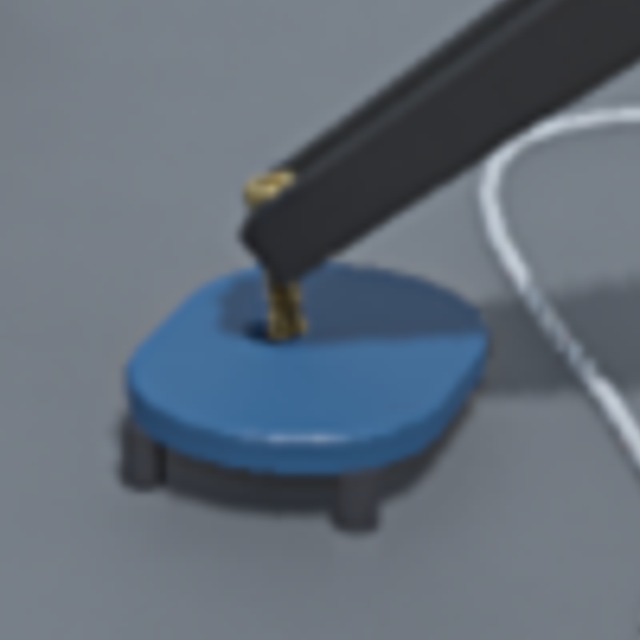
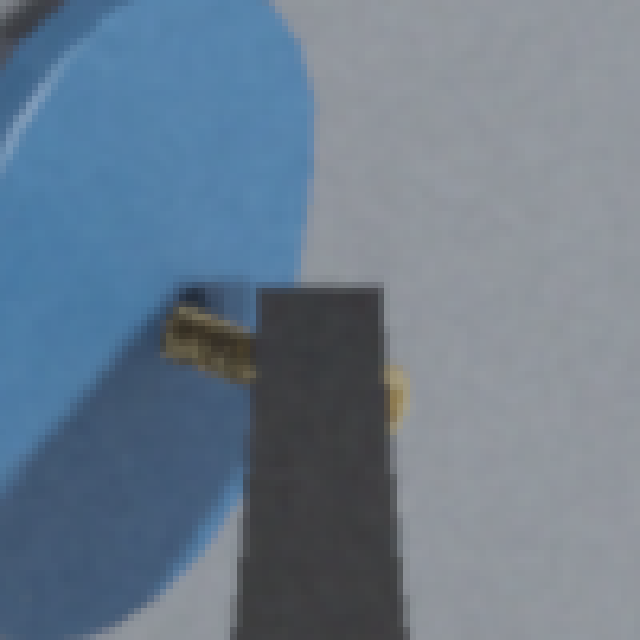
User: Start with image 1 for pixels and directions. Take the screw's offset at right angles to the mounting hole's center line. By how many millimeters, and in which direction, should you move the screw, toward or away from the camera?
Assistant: 1 mm away from the camera
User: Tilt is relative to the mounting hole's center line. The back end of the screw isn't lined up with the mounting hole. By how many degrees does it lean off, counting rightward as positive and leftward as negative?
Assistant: -9°
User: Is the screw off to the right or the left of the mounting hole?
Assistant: It's off to the right.
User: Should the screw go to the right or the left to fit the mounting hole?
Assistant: It should go to the left.
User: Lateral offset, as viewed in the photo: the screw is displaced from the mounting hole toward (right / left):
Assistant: Right
